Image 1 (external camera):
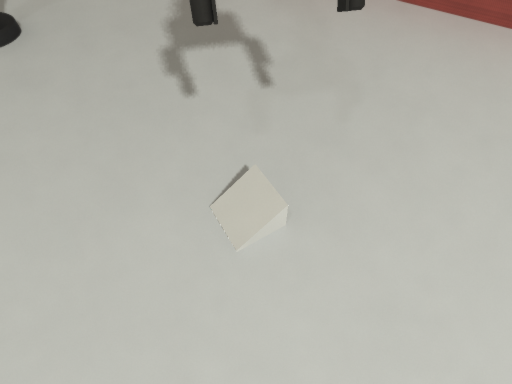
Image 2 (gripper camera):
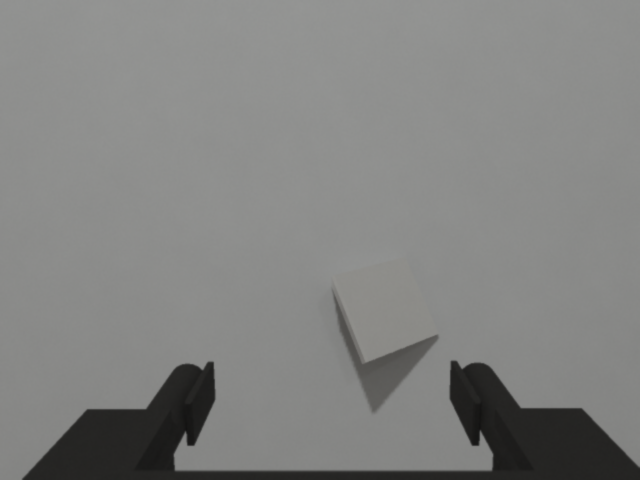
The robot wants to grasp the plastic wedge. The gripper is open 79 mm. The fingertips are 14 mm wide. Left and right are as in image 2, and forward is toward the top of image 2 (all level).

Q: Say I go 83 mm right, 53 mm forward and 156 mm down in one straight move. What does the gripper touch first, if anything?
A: The plastic wedge
